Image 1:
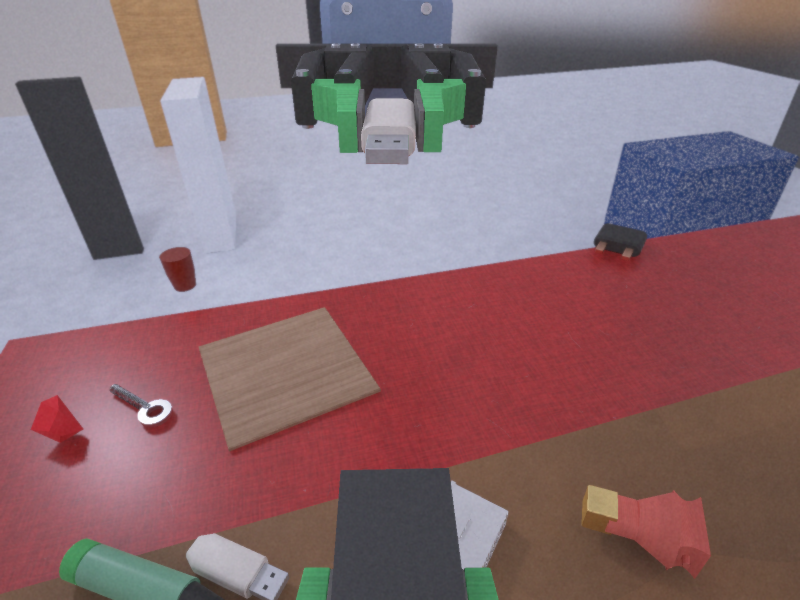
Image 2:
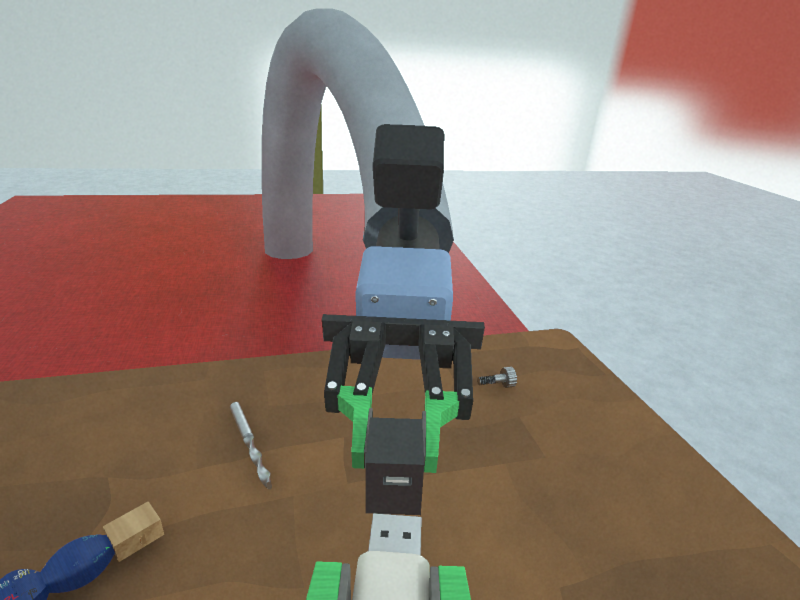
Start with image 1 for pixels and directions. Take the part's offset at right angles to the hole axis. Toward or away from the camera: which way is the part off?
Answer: Toward the camera
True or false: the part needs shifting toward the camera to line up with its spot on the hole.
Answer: False
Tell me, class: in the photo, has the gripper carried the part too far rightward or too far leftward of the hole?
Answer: It has carried it too far rightward.
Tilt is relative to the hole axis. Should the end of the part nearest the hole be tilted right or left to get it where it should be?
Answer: right
